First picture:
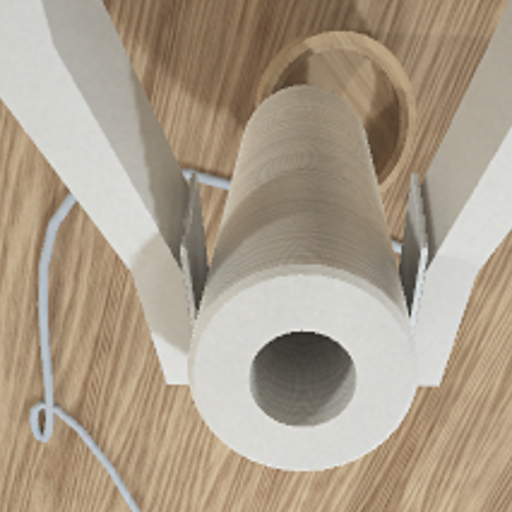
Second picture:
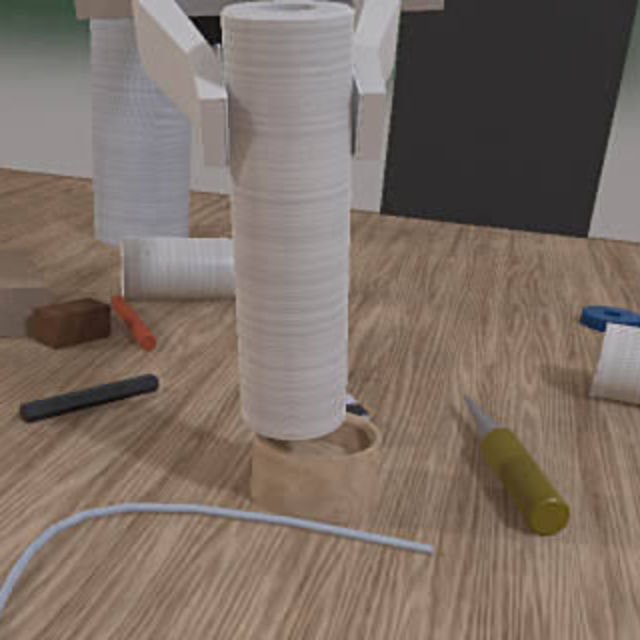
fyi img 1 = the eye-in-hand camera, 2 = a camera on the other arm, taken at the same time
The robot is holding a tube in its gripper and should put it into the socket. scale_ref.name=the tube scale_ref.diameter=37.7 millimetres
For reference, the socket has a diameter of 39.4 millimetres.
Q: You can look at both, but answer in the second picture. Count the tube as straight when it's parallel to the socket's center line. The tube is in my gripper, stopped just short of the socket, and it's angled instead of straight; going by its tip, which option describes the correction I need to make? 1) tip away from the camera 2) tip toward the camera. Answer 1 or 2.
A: 2

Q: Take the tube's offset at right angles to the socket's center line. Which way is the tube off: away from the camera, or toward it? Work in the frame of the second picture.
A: toward

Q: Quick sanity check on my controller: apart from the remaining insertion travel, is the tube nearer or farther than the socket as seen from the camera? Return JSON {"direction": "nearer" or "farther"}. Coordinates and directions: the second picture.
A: {"direction": "nearer"}

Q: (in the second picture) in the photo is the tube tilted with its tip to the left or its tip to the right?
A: right

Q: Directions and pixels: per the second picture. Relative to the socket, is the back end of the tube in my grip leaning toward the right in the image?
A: No

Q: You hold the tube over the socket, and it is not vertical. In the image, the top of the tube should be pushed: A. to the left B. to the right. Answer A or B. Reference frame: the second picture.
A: B

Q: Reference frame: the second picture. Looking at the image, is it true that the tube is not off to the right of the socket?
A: Yes

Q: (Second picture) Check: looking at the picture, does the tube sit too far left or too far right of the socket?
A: Too far left
